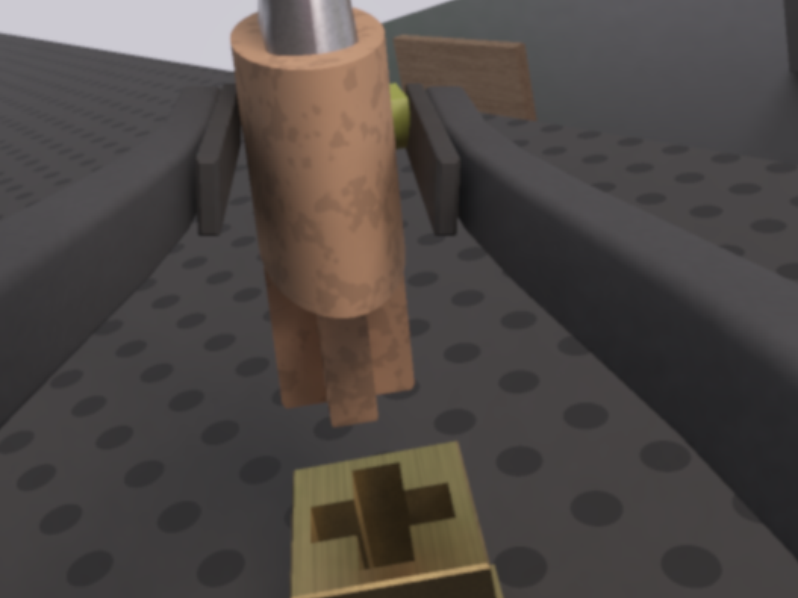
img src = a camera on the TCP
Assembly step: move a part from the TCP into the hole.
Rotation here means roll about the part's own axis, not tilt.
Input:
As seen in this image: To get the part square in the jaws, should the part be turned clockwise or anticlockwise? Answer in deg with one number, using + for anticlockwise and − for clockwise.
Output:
-5
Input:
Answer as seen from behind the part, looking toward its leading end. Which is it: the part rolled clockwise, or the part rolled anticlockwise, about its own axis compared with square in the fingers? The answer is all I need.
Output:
anticlockwise
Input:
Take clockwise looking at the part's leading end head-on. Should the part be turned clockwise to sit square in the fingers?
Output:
no
